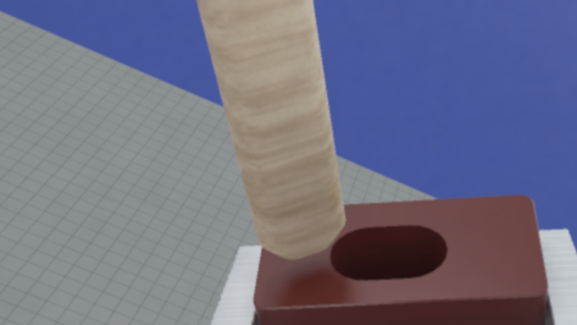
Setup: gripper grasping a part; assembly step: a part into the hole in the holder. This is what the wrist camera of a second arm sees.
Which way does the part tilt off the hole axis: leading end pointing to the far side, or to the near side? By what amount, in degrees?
0 degrees
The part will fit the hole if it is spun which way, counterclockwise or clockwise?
clockwise
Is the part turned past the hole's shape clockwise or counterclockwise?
counterclockwise
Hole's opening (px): (388, 252)
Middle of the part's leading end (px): (305, 246)
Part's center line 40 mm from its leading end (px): (262, 34)
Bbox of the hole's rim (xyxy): [330, 225, 447, 280]
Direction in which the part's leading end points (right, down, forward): [0.09, 0.68, 0.73]
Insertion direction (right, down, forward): [0.08, 0.68, 0.73]
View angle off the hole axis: 48 degrees
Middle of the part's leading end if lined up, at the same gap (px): (386, 234)
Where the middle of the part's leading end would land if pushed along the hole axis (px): (308, 263)
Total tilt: 0 degrees
